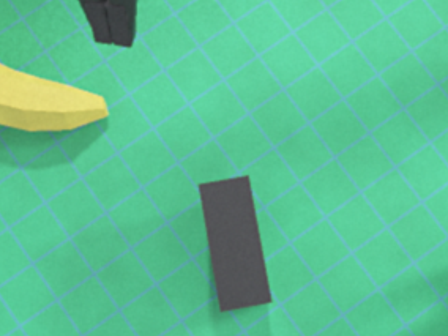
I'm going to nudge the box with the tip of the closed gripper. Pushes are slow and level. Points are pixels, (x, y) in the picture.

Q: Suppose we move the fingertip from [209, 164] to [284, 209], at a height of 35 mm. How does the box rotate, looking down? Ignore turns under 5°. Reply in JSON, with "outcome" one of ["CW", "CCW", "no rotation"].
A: {"outcome": "CW"}
